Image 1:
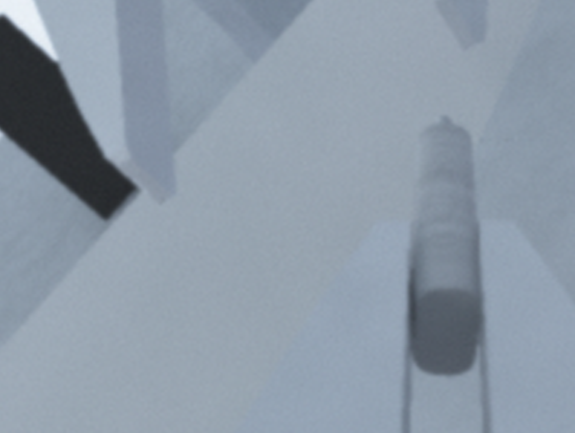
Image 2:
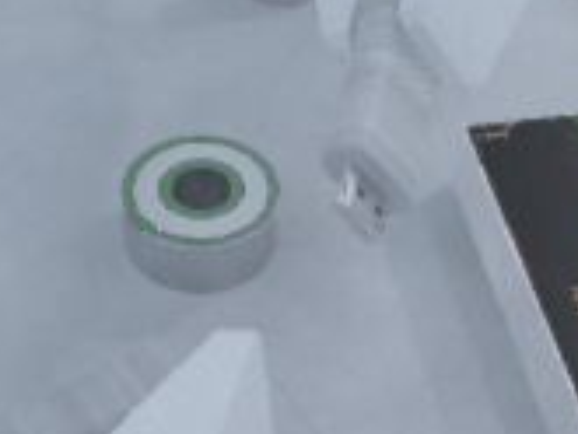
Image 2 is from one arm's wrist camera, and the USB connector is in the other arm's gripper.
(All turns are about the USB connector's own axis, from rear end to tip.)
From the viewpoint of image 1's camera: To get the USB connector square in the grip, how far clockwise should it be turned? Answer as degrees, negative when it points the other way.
-5
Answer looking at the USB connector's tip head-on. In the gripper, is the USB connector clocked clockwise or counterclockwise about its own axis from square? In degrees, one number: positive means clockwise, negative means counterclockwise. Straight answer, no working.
-5
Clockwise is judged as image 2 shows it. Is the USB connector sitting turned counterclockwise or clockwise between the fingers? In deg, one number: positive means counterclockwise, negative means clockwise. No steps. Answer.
5
